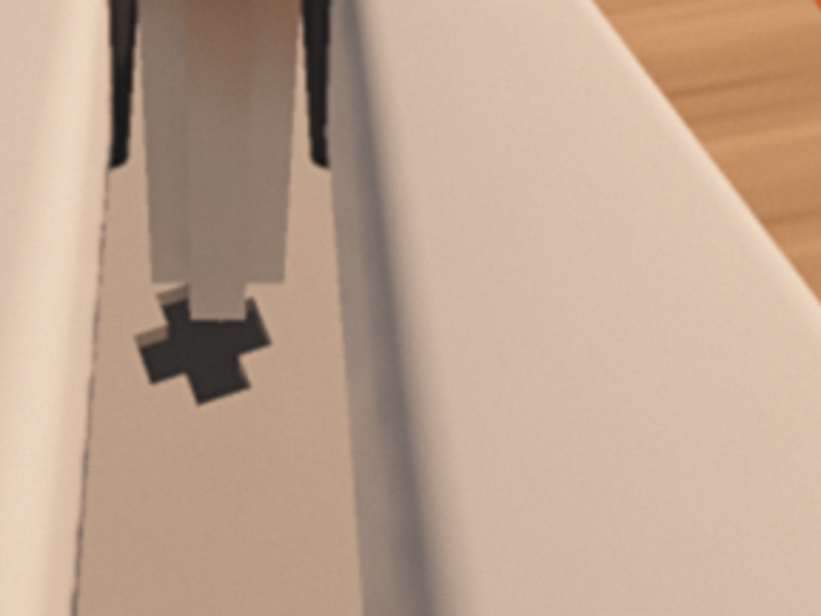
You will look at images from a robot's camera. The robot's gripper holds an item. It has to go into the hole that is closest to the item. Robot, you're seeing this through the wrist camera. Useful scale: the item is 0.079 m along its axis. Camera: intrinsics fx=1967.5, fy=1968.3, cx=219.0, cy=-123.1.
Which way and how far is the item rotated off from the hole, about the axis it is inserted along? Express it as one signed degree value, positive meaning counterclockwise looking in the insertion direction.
-20°

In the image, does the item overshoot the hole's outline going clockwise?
Yes.

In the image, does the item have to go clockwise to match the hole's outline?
No.

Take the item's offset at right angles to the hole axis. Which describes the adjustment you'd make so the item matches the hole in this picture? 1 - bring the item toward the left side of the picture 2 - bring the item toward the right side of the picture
1

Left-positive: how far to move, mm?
1 mm

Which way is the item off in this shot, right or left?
It's off to the right.

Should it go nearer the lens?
No
